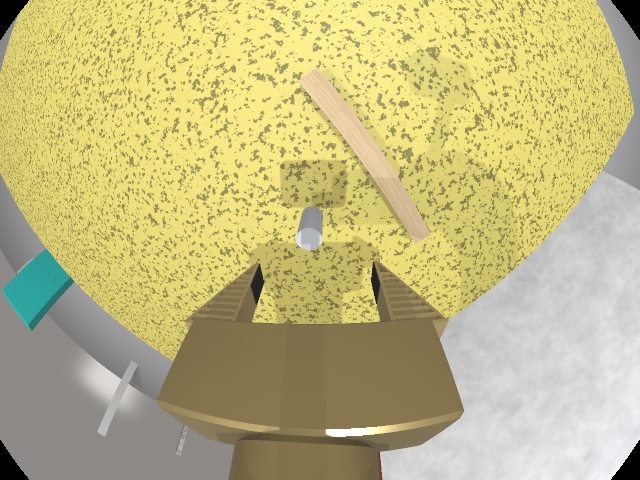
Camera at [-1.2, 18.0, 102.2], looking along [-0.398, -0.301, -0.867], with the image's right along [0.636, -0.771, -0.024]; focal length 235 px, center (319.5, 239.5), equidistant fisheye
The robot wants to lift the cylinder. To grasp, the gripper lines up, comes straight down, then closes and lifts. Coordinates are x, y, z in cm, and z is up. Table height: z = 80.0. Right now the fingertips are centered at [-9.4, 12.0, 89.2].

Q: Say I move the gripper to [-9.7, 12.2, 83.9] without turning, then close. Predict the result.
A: It's held firmly, and lifts cleanly.
